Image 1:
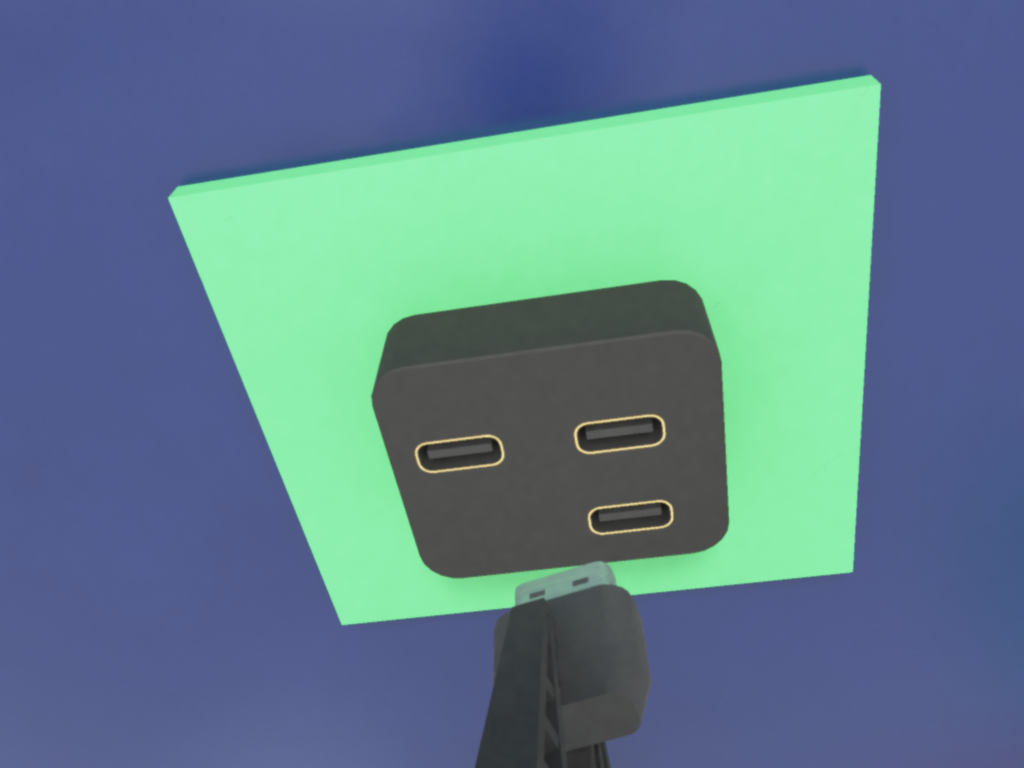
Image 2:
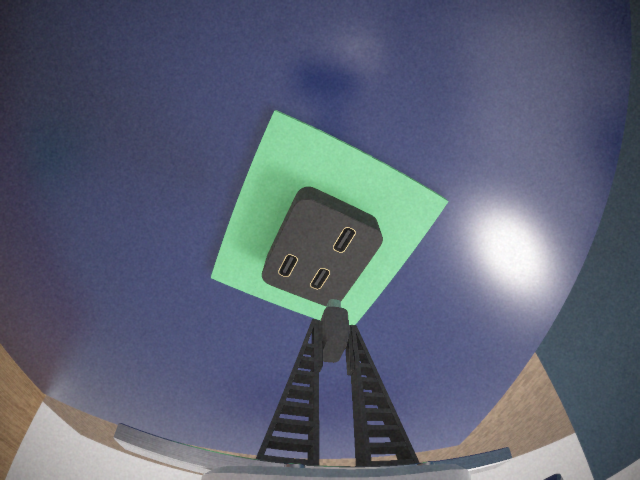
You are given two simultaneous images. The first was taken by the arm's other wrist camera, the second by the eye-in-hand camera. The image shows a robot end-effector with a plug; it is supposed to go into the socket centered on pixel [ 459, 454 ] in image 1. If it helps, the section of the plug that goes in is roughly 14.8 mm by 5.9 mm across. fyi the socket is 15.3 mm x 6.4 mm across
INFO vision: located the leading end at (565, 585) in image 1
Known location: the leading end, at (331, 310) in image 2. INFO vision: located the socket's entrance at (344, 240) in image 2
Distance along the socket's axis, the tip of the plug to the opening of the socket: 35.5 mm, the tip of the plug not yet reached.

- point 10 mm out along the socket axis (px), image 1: (455, 490)
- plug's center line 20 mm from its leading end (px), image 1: (572, 699)
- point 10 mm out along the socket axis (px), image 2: (345, 250)
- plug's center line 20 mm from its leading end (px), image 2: (332, 344)
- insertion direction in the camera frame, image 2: [0.02, -0.51, 0.86]
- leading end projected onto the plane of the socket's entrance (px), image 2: (330, 266)
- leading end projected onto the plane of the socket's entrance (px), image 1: (558, 436)
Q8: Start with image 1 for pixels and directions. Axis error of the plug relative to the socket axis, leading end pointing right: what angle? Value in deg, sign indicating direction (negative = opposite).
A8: -0.9
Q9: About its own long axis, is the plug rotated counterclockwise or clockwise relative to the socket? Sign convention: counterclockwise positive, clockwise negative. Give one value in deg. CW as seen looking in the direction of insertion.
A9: 12.7
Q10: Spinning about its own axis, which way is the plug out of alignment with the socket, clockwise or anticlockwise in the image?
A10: It's out anticlockwise.
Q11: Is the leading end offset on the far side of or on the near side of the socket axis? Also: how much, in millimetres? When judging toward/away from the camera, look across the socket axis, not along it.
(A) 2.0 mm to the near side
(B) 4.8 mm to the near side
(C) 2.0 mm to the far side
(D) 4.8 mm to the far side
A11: B
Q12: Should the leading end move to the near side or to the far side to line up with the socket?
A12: far side
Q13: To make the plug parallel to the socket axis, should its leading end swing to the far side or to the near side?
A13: near side
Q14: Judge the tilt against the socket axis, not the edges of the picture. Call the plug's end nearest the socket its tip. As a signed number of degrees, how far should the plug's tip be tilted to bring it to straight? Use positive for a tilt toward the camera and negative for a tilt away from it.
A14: +1.9°
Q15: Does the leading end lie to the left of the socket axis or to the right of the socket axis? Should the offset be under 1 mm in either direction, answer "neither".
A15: right
